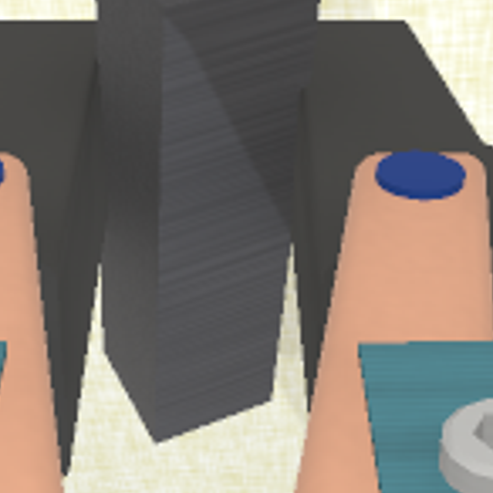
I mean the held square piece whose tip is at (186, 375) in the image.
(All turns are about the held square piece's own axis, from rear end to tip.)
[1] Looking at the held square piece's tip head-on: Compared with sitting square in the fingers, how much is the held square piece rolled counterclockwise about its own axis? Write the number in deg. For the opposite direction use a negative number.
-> -26
